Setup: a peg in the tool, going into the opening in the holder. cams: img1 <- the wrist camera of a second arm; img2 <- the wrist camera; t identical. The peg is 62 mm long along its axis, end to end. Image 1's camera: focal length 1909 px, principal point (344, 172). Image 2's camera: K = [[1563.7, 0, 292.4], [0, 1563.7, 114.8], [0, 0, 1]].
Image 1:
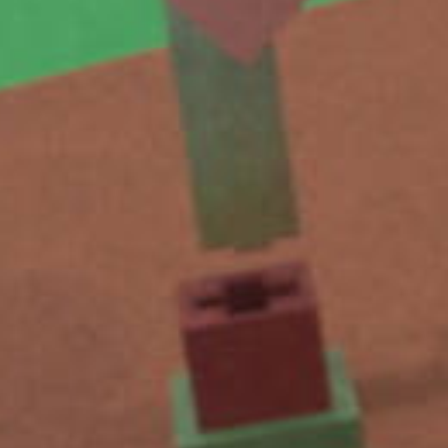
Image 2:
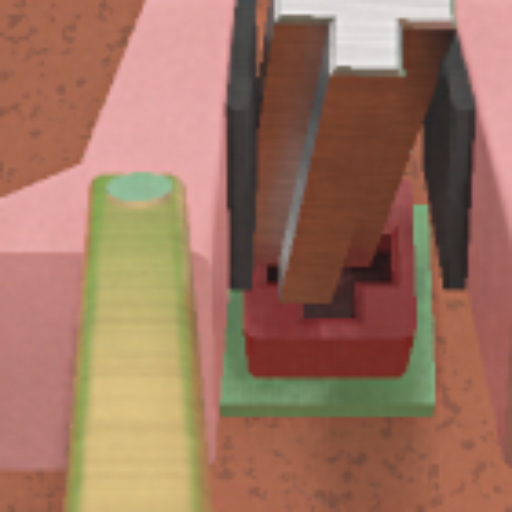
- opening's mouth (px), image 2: (329, 255)
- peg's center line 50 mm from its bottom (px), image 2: (350, 54)
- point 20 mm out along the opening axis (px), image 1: (225, 175)
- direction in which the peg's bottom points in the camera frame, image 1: [0.13, 0.96, 0.23]
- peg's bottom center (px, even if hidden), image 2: (304, 243)
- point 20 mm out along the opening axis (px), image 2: (332, 194)
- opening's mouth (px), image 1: (245, 293)
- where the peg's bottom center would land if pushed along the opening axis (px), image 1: (259, 298)
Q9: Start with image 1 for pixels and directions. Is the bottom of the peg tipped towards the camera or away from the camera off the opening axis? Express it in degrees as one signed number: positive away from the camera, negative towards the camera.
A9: -5
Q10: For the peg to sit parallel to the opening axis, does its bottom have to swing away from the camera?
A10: yes
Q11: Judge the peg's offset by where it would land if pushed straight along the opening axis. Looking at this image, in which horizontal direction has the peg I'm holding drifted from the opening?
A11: To the right.
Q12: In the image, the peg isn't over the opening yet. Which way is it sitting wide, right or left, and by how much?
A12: Right, 2.2 mm
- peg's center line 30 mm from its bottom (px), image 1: (222, 51)
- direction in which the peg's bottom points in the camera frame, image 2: [-0.08, 0.42, 0.90]
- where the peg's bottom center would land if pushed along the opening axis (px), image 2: (303, 271)
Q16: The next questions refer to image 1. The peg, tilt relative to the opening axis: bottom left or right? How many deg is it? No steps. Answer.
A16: left, 1°
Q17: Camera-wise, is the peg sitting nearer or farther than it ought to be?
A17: nearer
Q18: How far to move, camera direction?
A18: 3.3 mm away from the camera.
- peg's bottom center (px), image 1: (250, 239)
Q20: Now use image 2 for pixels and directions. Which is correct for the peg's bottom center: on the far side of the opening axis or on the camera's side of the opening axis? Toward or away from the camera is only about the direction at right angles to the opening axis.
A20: camera's side
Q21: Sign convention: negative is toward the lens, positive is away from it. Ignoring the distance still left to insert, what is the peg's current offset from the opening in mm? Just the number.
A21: -2.3
